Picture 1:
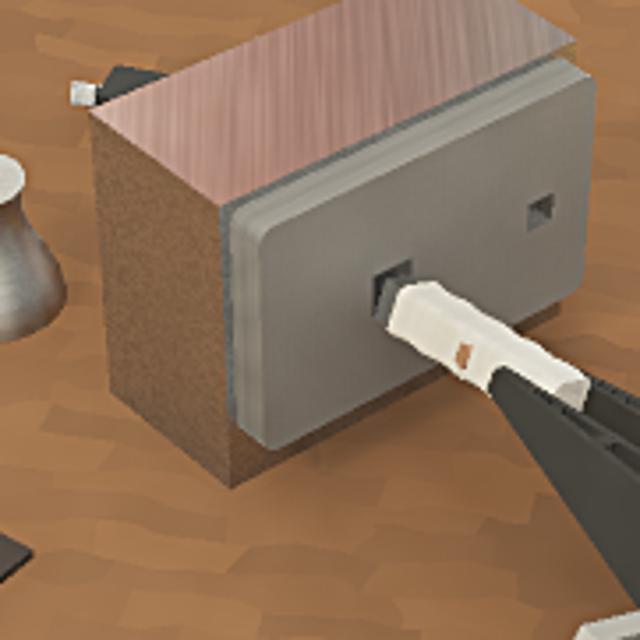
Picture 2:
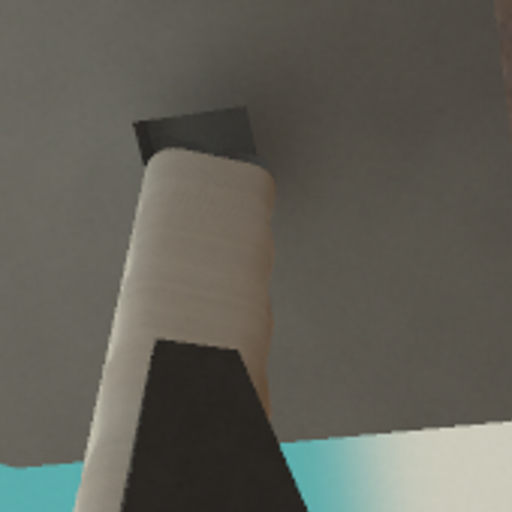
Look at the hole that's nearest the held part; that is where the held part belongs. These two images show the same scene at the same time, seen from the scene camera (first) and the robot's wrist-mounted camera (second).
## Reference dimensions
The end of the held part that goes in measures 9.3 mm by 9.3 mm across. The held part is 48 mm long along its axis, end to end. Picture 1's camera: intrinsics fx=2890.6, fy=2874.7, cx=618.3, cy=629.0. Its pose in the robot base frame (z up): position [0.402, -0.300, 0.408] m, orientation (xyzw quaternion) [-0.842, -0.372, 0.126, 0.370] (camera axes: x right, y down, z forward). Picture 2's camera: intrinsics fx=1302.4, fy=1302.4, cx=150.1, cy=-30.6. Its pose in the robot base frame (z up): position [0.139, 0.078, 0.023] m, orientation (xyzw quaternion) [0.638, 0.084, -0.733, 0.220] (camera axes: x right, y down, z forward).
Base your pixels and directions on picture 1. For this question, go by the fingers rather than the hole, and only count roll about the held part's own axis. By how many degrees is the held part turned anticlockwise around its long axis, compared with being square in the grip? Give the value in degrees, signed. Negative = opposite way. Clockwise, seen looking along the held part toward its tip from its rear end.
-0.1
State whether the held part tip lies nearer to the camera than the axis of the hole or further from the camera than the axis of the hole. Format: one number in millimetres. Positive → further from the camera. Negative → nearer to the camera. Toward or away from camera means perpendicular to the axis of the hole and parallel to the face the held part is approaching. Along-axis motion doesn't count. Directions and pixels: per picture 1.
-1
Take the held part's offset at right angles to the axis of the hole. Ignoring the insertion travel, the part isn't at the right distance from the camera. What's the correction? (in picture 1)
Move it farther from the camera.
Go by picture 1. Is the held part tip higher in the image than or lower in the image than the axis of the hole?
Lower
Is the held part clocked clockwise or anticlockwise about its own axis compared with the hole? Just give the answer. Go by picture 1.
Clockwise
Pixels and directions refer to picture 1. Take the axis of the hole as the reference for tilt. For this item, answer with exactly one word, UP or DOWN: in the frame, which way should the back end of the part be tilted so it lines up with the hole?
DOWN
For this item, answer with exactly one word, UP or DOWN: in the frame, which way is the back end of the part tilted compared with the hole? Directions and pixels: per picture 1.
UP
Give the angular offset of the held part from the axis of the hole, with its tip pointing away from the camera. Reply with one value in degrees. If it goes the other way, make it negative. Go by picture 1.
-3.8
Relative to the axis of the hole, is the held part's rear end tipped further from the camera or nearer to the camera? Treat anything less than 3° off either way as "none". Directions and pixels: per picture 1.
Further
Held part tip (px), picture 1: (393, 296)
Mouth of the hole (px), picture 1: (392, 287)
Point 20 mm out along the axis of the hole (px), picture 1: (456, 333)
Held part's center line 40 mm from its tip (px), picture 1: (537, 385)
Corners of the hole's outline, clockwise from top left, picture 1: (373, 276), (411, 257), (411, 297), (373, 316)
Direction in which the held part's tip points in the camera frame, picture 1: [-0.75, -0.50, 0.43]
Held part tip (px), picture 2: (205, 189)
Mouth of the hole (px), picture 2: (200, 162)
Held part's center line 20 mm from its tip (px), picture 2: (189, 323)
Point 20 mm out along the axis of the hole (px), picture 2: (186, 309)
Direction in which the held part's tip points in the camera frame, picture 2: [0.10, -0.35, 0.93]
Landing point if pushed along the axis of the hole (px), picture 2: (206, 175)
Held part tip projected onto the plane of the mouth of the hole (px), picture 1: (387, 291)
